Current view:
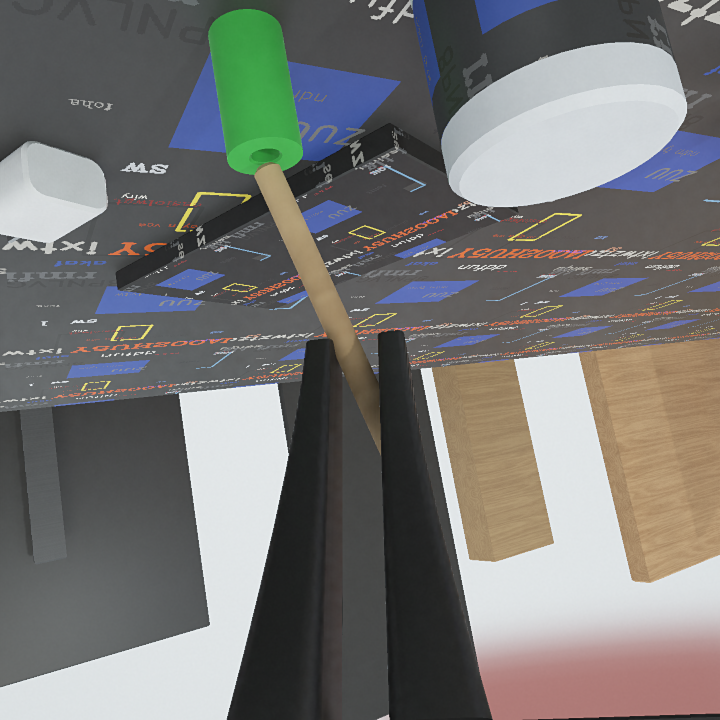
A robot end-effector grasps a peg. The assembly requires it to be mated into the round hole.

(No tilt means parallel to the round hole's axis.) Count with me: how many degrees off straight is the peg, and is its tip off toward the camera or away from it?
6 degrees, toward the camera.

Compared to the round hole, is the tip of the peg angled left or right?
Left.

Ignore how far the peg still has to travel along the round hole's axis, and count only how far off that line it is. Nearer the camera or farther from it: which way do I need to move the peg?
Nearer the camera.

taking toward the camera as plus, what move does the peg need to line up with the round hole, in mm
+0.8 mm

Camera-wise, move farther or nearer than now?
Nearer
